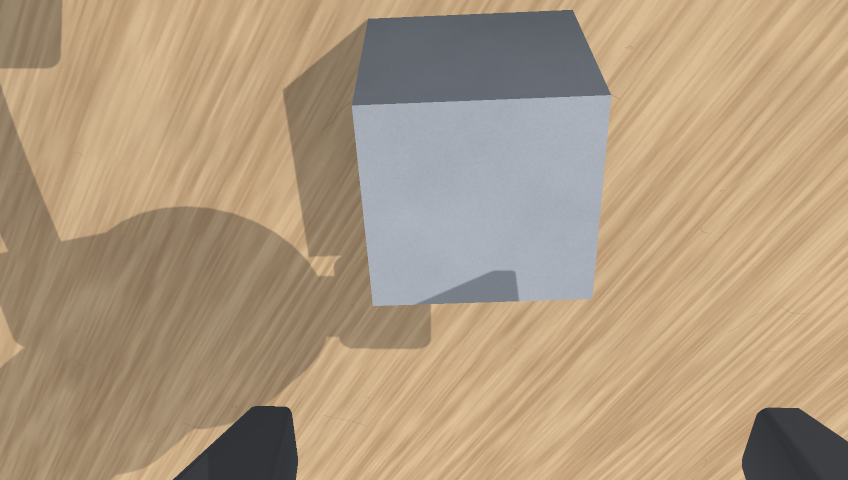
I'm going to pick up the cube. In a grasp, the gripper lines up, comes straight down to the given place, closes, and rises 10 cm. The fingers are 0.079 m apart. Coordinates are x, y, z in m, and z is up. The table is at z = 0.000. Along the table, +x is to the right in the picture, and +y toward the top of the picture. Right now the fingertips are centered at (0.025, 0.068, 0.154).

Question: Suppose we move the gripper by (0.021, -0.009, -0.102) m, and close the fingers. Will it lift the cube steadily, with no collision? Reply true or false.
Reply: false

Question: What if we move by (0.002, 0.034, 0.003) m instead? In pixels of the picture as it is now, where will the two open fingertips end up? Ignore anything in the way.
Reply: (281, 293) and (819, 294)

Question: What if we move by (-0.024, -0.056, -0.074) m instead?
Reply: (266, 372) and (538, 372)

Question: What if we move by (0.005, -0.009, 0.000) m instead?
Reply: (325, 470) and (763, 472)

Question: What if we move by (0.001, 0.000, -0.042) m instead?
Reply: (326, 288) and (690, 289)

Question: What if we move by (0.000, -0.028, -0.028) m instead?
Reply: (323, 424) and (678, 425)

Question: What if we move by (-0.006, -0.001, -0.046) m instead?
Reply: (297, 279) and (654, 279)

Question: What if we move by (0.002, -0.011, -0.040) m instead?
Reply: (331, 332) and (685, 333)

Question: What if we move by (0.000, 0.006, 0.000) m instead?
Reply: (291, 412) and (756, 413)
